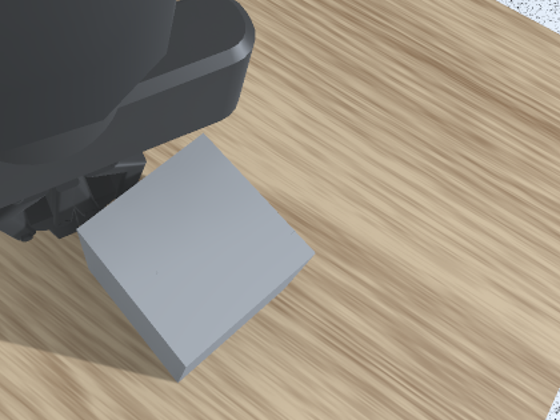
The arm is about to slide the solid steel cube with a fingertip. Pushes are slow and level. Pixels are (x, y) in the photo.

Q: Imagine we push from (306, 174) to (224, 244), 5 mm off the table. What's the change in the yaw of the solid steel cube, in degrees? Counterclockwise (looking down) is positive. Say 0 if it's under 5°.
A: 0
